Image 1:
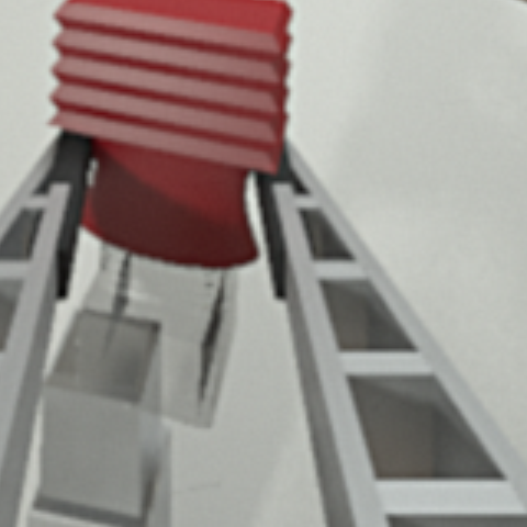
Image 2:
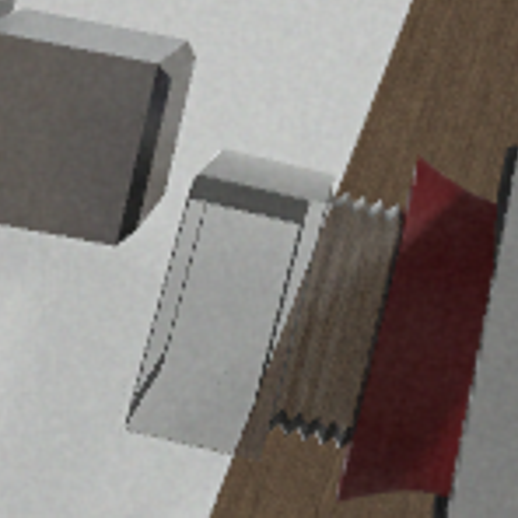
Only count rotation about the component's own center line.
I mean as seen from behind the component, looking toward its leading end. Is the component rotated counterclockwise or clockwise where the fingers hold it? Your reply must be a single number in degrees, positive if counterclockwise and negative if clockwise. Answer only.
-16
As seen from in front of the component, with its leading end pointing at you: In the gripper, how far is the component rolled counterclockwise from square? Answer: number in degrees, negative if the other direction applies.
16
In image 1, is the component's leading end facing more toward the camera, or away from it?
away
